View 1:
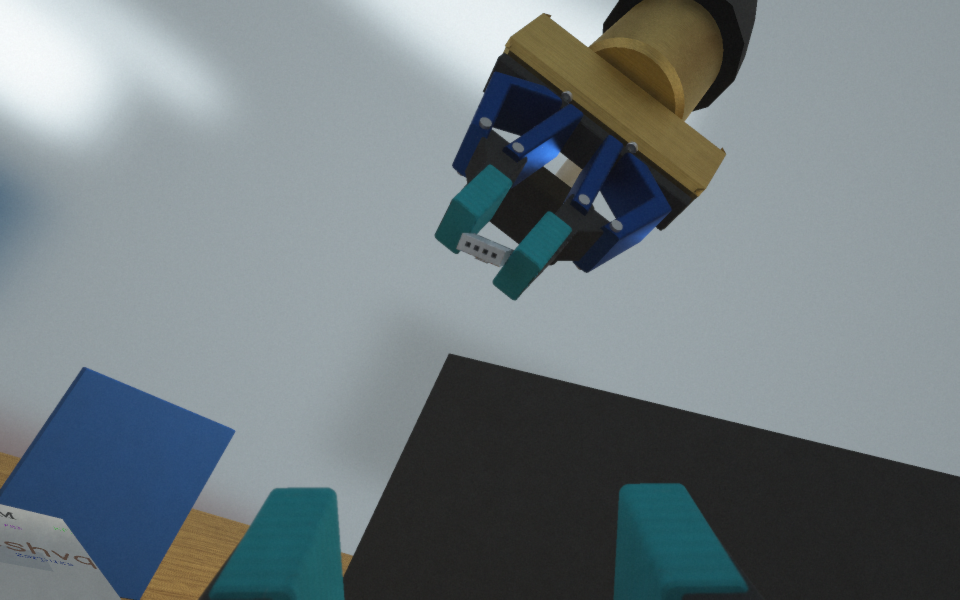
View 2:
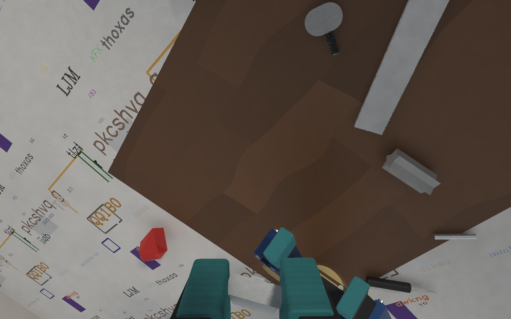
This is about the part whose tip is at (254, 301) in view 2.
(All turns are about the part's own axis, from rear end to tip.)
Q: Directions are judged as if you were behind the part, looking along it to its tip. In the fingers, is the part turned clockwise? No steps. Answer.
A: yes
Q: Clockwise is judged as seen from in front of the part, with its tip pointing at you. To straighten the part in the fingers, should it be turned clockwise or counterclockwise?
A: clockwise
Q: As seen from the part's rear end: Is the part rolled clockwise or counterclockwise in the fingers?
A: clockwise
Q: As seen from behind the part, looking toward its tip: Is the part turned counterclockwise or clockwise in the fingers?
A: clockwise
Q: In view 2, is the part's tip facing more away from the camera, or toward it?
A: away
